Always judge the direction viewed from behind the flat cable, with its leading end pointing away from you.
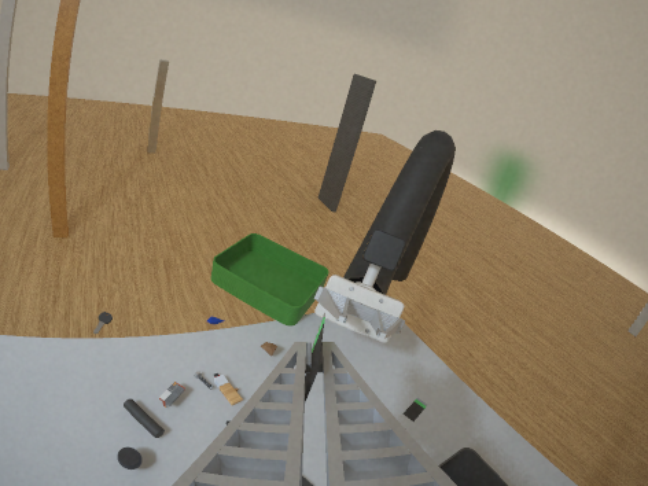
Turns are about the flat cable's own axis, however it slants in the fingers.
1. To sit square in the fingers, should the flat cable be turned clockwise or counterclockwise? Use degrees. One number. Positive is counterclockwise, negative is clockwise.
17
